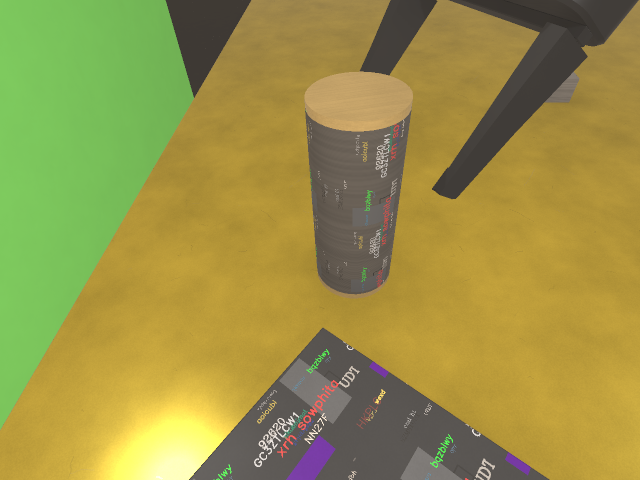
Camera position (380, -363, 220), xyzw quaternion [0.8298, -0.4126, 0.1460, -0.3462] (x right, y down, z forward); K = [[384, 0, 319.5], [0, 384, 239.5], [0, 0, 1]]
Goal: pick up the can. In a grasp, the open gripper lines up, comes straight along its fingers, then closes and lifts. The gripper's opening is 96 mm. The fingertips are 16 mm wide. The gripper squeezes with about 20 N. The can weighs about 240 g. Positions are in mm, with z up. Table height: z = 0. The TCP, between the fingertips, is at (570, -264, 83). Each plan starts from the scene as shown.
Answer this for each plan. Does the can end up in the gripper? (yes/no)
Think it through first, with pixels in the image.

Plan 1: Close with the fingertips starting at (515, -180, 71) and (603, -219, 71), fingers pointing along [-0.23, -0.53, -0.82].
Open fingertips: (241, 163) and (360, 124)
Their height above the table: 71 mm
Way in: clear.
Between the pads: nothing. They close 43 mm to the side of it.
Answer: no

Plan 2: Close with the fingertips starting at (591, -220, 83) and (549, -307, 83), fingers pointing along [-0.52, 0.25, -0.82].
Open fingertips: (353, 118) and (439, 191)
Their height above the table: 83 mm
Way in: clear.
Between the pads: nothing. They close 2 mm to the side of it.
Answer: no
